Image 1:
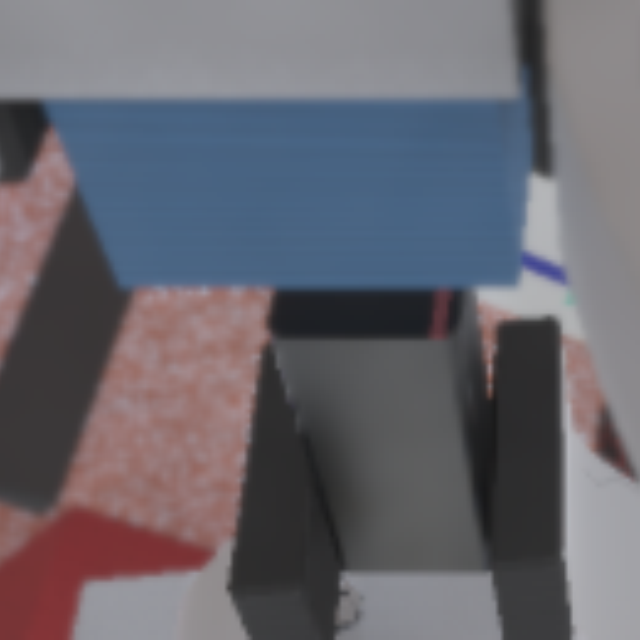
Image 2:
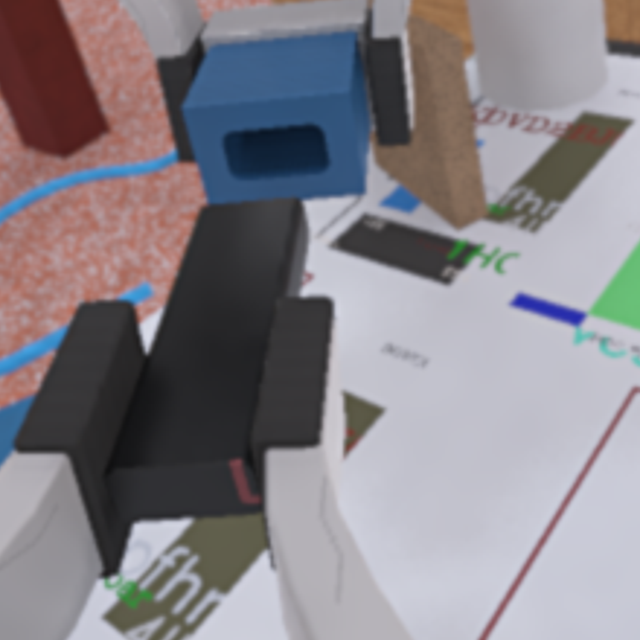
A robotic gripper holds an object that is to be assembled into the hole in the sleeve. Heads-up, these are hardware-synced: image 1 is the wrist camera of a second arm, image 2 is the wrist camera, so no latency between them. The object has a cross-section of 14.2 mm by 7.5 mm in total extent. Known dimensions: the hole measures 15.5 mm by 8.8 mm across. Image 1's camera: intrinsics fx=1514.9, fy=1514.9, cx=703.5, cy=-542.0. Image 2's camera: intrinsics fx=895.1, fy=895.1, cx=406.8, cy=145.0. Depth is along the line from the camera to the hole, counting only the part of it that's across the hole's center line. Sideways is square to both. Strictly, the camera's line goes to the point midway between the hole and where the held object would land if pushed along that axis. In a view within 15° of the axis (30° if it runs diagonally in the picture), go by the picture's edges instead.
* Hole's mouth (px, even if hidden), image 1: (347, 150)
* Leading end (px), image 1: (369, 284)
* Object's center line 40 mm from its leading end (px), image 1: (419, 511)
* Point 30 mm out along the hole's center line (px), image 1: (395, 363)
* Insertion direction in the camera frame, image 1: [0.01, -0.82, -0.57]
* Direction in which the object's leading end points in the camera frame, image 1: [0.02, -0.82, -0.57]
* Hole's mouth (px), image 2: (276, 152)
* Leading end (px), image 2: (255, 222)
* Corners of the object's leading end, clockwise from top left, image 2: (196, 204), (303, 194), (312, 241), (209, 249)
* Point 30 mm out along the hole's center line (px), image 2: (245, 279)
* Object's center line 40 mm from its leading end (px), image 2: (191, 467)
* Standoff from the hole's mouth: 0.018 m
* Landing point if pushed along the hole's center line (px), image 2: (272, 153)
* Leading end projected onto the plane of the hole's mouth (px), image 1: (338, 149)

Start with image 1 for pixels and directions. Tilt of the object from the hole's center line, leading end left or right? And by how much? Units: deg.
0°

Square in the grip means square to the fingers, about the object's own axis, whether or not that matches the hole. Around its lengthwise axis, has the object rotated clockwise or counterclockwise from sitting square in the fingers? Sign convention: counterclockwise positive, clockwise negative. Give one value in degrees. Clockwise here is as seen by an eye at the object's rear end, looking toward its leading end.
5
